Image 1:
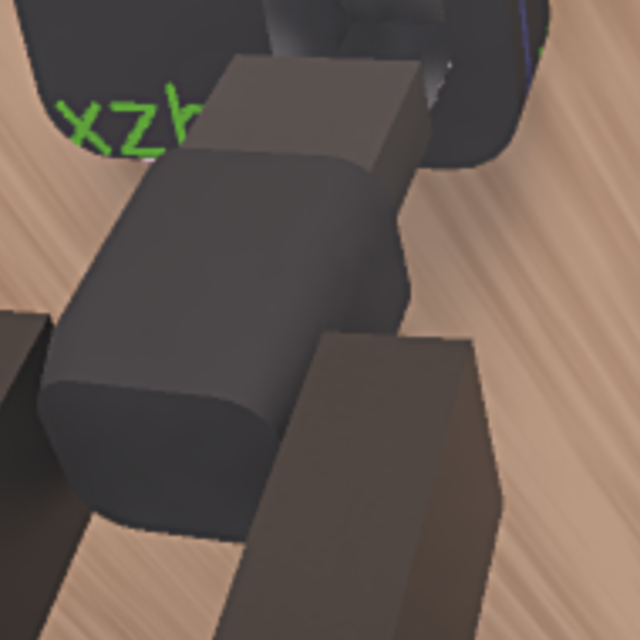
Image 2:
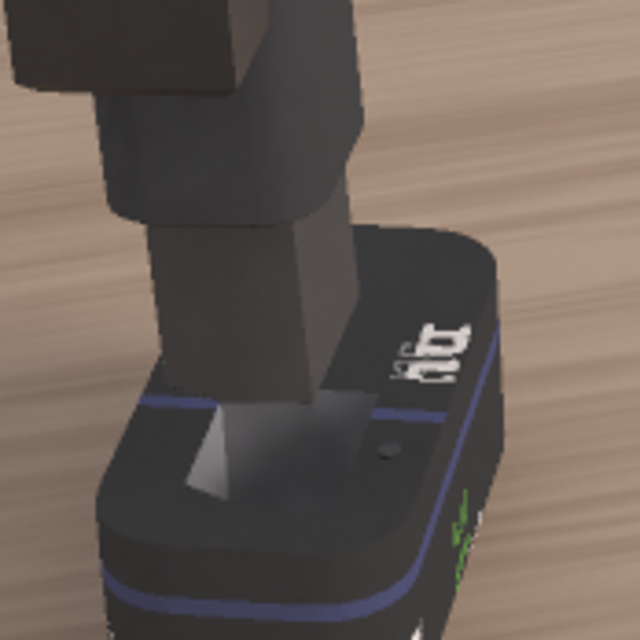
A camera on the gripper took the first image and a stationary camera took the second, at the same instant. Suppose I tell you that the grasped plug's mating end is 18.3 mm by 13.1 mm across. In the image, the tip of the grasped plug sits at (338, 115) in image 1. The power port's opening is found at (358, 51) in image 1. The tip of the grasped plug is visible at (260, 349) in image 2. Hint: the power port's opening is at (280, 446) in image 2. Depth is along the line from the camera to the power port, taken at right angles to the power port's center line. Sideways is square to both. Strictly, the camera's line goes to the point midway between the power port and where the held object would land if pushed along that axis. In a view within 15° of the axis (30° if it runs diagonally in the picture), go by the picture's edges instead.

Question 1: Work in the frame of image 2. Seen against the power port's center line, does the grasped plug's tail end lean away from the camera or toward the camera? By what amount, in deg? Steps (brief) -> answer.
Tip at (260, 349)
20 mm back along its center line: (235, 137)
If it were straight, that would be at (244, 141)
The difference has a component of 5.5 px away from the camera
At about 5.87 px/mm, that's 5.5 / 5.87 = 0.9 mm
Its tail end leans asin(0.9 / 20) = 3° that way, so its tip points toward the camera
So: away, 3 degrees
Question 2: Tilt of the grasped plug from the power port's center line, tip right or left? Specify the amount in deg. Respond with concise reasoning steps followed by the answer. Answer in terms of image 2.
Tip at (260, 349)
20 mm back along its center line: (235, 137)
If it were straight, that would be at (244, 141)
The difference has a component of 8.9 px left
At about 12.3 px/mm, that's 8.9 / 12.3 = 0.7 mm
Its tail end leans asin(0.7 / 20) = 2° that way, so its tip points right
So: right, 2 degrees
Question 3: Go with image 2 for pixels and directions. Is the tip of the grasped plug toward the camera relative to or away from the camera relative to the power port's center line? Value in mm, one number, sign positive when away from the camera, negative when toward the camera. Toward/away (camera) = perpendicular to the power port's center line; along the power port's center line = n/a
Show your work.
Image 2: tip at (260, 349), power port at (280, 446)
Image 1: tip at (338, 115), power port at (358, 51)
Let g be the gap along the axis, d the offset away from image 2's camera, and s the offset to the right in image 2
s ≈ -1.0 mm
In image 2 it looks 8.3 mm out along the axis: 0.84 g + 0.54 d = 8.3
In image 1 it looks 1.1 mm across the axis (right is positive): -0.68 d - 0.73 s = 1.1
Solving: g = 10.2 mm, d = -0.5 mm
So: -0.5
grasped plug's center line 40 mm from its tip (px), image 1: (189, 427)
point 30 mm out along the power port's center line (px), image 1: (266, 237)
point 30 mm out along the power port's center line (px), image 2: (256, 139)
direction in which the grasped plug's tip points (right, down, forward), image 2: [0.04, 0.89, 0.45]
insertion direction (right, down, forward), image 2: [0.00, 0.87, 0.49]
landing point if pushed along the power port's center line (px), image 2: (268, 450)
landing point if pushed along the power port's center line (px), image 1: (367, 58)
